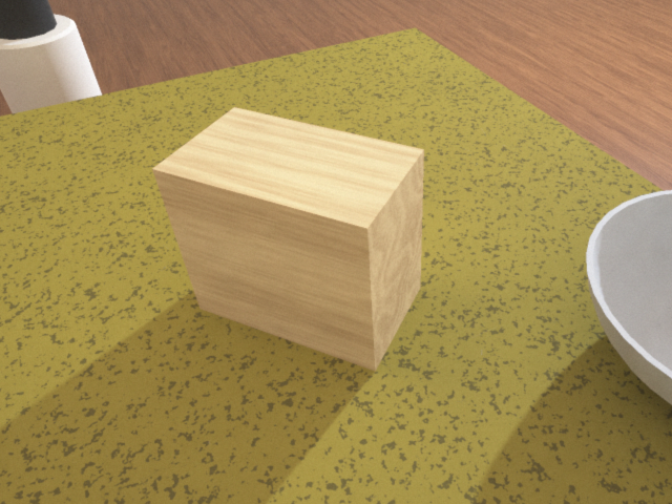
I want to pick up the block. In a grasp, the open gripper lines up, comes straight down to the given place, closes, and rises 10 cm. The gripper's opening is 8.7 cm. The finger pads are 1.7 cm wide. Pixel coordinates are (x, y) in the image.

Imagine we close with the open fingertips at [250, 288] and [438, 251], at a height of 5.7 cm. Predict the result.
It slips out as the fingers close.
